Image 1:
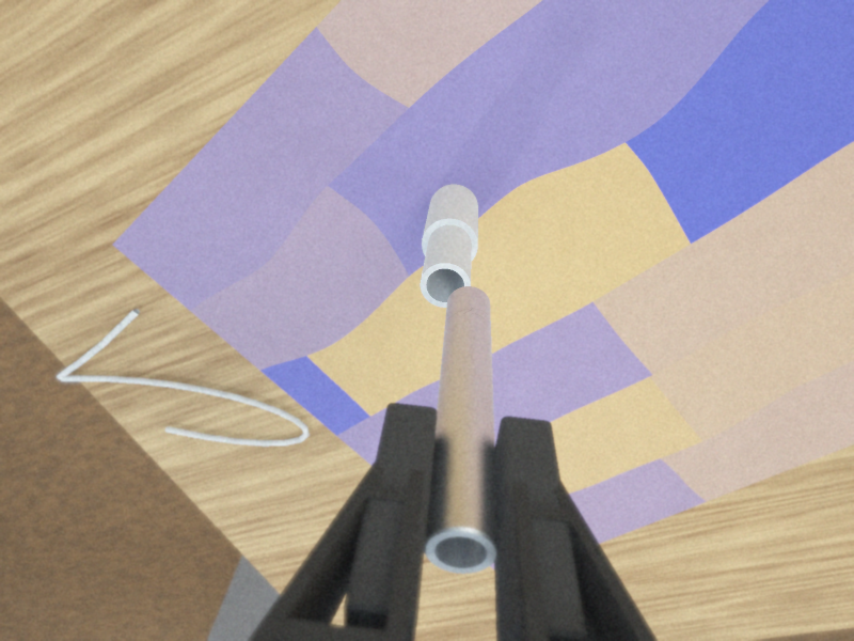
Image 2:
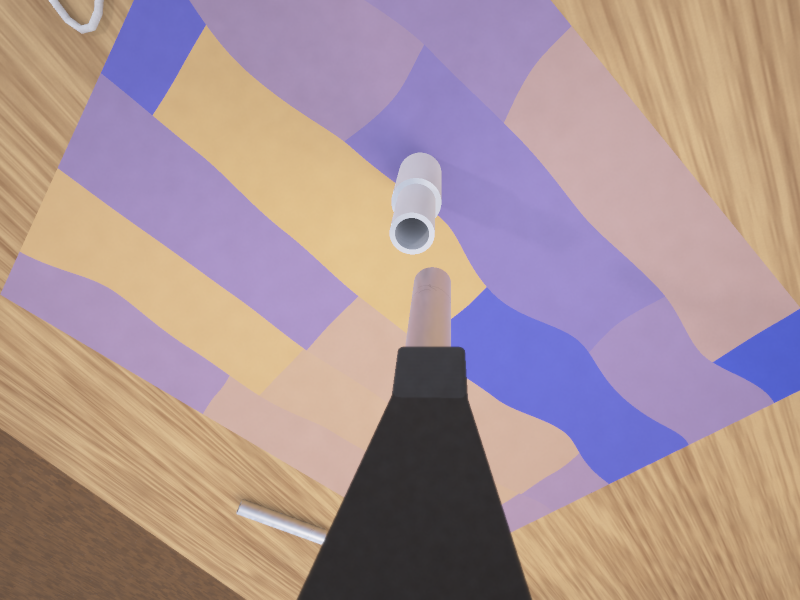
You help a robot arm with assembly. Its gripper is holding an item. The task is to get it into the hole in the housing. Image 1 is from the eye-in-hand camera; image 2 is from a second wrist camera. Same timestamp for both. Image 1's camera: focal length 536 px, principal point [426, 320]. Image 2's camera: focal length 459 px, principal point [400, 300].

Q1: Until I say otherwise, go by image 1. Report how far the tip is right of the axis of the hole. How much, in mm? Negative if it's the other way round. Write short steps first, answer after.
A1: Tip at [468, 305], hole at [445, 285]
Gap along the axis ≈ 20.2 mm
Pushed straight in, it lands at [469, 267]
Its miss has a component of 23.0 px right
Scale that way ≈ 3.66 px/mm
Offset = 23.0 / 3.66 = 6.3 mm
Answer: 6.3

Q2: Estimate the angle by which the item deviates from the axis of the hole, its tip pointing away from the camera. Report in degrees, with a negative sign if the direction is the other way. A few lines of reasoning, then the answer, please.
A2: If it were straight, the item would be seen about 30° from end-on
It's seen about 31° from end-on
Its back end leans 31 - 30 = 1° away from the camera, so its tip points towards the camera
Answer: -1

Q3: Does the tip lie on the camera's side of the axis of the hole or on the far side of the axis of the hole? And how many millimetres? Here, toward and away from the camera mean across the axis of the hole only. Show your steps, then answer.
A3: Image 1: tip at [468, 305], hole at [445, 285]
Image 2: tip at [432, 283], hole at [411, 234]
Let g be the gap along the axis, d the offset away from image 1's camera, and s the offset to the right in image 1
s ≈ 6.3 mm
In image 1 it looks 3.9 mm out along the axis: 0.48 g + 0.88 d - 0.04 s = 3.9
In image 2 it looks 7.5 mm across the axis (right is positive): -0.98 d + 0.22 s = 7.5
Solving: g = 20.1 mm, d = -6.2 mm
Answer: 6.2 mm to the camera's side
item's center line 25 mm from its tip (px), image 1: [466, 370]
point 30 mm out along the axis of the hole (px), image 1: [438, 348]
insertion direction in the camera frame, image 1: [0.08, -0.53, 0.84]
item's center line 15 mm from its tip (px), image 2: [430, 313]
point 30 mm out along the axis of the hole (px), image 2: [405, 282]
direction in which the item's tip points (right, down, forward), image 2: [0.09, -0.53, 0.84]
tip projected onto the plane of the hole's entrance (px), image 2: [433, 251]

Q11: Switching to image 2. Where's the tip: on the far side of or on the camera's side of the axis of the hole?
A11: far side

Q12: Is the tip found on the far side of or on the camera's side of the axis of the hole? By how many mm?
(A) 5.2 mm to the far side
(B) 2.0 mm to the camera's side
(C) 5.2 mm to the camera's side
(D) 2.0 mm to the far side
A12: A
